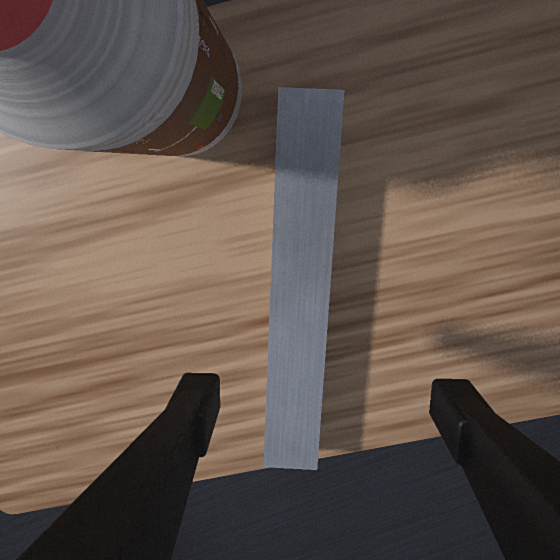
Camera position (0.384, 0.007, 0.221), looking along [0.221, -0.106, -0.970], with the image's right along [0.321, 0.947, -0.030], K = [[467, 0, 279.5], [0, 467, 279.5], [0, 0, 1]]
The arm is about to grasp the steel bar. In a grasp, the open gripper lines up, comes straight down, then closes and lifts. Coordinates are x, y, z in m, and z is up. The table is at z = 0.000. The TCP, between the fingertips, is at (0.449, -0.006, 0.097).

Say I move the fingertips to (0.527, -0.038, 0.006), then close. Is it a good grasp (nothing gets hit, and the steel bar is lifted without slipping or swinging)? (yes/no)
no
